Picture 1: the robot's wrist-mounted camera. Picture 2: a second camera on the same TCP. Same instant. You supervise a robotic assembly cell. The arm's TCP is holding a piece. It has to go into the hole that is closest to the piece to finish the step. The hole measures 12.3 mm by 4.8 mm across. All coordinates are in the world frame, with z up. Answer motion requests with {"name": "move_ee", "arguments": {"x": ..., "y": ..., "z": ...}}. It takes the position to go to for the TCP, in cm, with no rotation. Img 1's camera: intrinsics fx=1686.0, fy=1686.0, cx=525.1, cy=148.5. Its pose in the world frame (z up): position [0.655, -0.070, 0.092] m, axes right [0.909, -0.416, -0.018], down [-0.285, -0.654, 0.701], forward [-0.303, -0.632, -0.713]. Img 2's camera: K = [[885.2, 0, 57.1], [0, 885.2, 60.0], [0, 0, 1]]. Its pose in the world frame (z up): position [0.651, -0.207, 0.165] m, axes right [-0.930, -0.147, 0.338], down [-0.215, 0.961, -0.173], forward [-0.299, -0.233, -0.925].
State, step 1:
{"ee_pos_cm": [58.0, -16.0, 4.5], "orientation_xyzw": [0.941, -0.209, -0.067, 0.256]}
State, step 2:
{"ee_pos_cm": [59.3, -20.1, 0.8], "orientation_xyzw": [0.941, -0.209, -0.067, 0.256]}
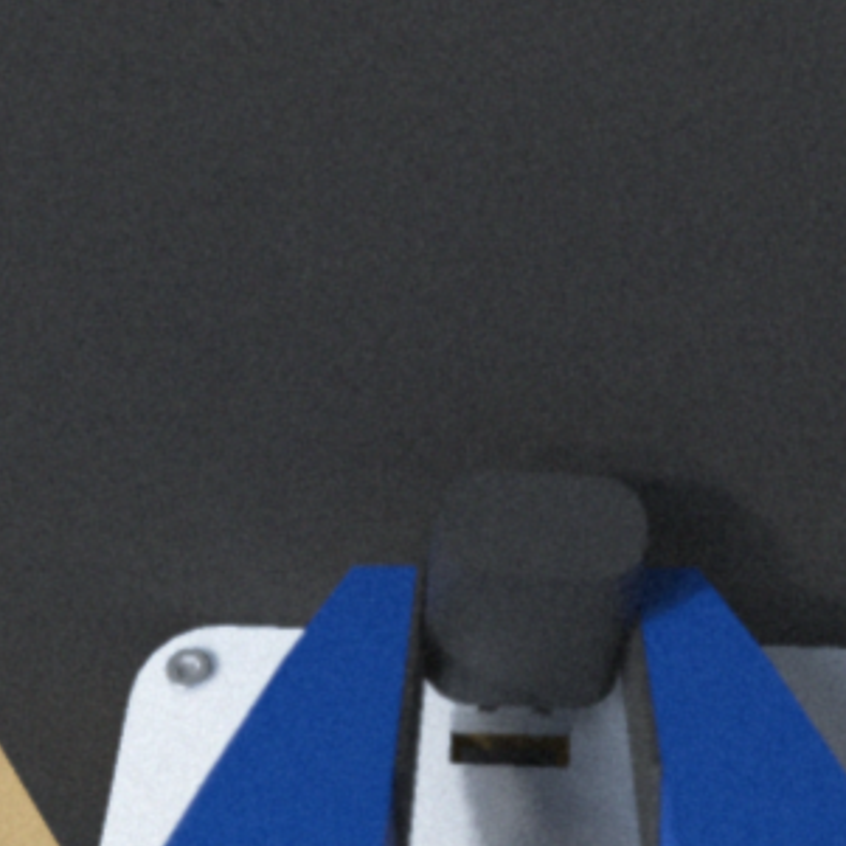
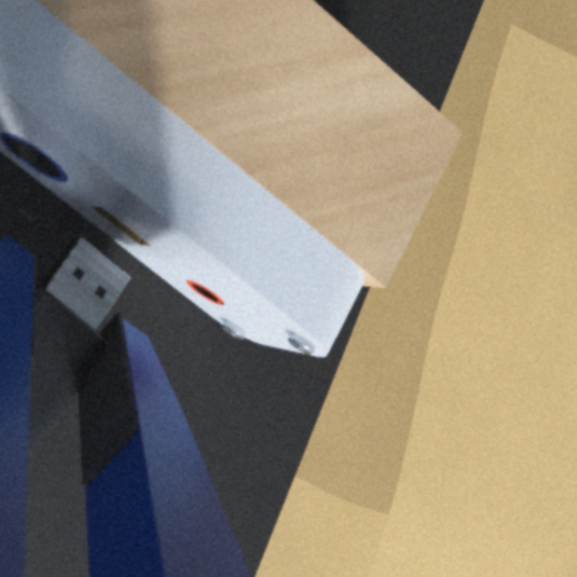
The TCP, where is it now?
[59.3, -20.1, 0.8]
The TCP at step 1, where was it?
[58.0, -16.0, 4.5]
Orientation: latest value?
[0.941, -0.209, -0.067, 0.256]
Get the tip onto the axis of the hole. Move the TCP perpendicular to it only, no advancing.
{"name": "move_ee", "arguments": {"x": 59.3, "y": -20.1, "z": 0.8}}
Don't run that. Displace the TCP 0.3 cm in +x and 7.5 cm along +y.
{"name": "move_ee", "arguments": {"x": 59.6, "y": -12.6, "z": 0.8}}
